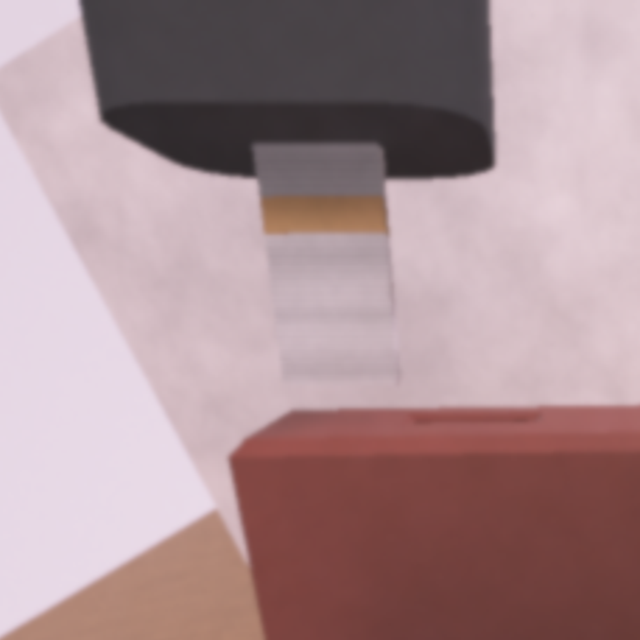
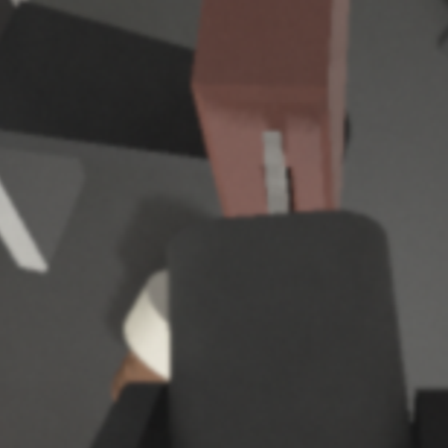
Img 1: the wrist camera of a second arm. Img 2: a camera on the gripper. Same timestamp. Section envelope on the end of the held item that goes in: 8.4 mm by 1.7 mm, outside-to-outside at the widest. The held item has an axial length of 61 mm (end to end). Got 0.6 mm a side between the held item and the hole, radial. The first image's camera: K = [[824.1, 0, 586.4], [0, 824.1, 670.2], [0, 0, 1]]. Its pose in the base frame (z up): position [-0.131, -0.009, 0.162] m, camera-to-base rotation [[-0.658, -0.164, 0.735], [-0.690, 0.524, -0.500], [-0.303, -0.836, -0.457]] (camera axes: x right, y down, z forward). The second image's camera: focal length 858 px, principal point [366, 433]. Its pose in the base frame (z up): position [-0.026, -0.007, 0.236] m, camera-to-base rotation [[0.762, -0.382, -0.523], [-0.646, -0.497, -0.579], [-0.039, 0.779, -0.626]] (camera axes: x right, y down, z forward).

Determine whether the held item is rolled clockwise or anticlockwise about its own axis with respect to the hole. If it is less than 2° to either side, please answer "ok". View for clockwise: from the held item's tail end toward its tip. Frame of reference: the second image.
ok
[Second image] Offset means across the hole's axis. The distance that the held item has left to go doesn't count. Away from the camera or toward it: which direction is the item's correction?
Away from the camera.
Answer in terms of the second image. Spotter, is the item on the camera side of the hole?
Yes
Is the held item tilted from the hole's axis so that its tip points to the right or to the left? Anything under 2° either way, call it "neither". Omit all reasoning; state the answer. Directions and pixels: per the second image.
Left
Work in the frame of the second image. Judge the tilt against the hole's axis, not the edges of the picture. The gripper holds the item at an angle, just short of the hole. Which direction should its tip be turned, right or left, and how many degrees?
Right, 7 degrees
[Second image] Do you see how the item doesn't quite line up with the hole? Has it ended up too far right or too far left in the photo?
It's ended up too far left.
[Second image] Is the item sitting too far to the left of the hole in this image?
Yes
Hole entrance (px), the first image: [473, 417]
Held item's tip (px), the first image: [343, 385]
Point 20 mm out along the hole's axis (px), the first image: [452, 101]
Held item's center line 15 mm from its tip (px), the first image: [319, 154]
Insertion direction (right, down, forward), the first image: [0.01, 0.89, 0.45]
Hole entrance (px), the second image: [281, 195]
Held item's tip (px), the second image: [275, 157]
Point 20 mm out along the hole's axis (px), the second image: [270, 349]
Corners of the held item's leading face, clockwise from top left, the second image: [263, 132], [279, 131], [285, 181], [271, 182]
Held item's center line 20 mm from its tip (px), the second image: [287, 326]
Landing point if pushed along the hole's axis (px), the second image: [276, 139]
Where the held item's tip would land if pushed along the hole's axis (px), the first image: [347, 418]
